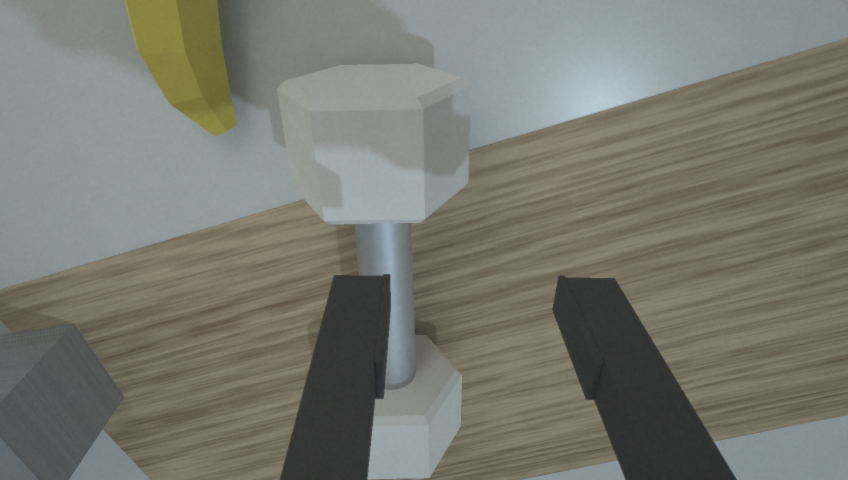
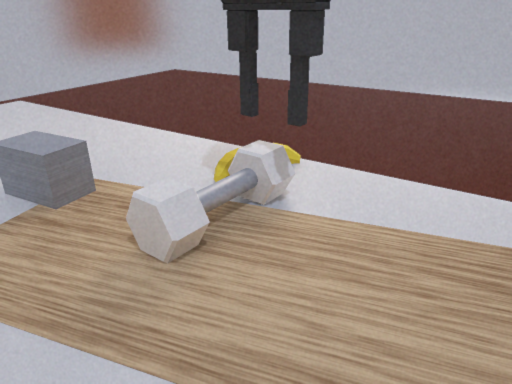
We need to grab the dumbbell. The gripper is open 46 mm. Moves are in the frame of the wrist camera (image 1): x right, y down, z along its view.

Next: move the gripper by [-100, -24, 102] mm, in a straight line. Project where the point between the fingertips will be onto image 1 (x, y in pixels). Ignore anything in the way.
[246, 219]

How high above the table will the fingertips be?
1 mm

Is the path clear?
No

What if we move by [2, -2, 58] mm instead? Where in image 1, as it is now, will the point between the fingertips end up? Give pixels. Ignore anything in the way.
[463, 271]

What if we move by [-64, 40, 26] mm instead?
[273, 405]

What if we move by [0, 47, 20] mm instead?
[466, 431]

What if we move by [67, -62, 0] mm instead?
[713, 68]

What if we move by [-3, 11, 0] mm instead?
[462, 332]

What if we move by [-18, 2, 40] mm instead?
[412, 286]

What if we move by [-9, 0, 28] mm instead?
[438, 283]

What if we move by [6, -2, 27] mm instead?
[483, 276]
